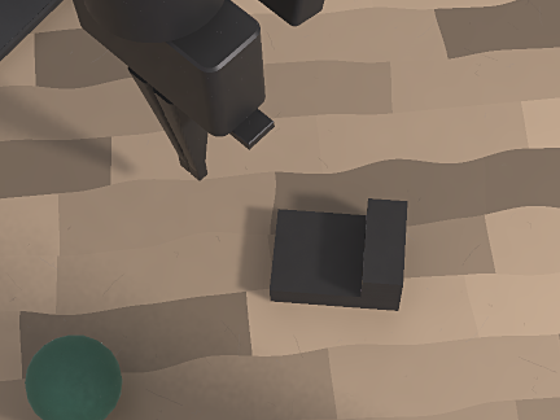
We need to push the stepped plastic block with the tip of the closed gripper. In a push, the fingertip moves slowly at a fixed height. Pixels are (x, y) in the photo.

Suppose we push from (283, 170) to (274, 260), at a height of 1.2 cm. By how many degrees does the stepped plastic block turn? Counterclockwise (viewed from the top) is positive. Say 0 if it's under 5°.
36

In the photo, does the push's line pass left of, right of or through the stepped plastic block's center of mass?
Left of it

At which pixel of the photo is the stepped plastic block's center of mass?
(350, 256)
